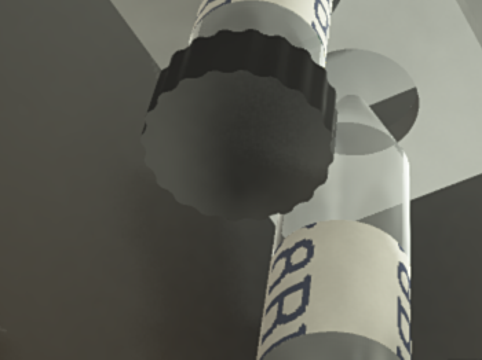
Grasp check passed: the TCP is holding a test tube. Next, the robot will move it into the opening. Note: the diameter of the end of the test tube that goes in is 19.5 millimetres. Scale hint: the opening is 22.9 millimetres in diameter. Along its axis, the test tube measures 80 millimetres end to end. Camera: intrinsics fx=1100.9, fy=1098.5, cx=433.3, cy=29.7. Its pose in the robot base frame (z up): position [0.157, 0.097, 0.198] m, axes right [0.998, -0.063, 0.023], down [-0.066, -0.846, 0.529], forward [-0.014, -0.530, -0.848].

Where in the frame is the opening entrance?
(353, 103)

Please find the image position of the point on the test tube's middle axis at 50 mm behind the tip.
(336, 328)

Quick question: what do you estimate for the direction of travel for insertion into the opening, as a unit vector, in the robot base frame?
[0.00, 0.00, -1.00]

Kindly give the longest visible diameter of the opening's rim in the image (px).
131 px

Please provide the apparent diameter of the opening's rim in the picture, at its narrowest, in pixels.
106 px

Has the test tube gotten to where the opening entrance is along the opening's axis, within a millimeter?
No

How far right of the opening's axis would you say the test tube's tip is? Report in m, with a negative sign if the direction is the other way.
-0.0003

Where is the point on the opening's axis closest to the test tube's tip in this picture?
(352, 115)

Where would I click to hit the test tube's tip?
(351, 106)

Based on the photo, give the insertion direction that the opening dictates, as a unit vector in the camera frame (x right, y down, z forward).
[-0.02, -0.53, 0.85]

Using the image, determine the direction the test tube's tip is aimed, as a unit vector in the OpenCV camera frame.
[-0.02, -0.53, 0.85]

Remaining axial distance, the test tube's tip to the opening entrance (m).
0.0033 m

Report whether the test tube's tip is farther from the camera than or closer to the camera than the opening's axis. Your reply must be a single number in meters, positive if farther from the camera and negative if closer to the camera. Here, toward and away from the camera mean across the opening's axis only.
-0.0019

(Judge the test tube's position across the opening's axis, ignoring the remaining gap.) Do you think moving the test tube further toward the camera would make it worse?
Yes

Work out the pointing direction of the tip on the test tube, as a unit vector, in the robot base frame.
[0.00, 0.00, -1.00]

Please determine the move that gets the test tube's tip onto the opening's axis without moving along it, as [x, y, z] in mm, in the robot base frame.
[0.0, -1.9, 0.0]
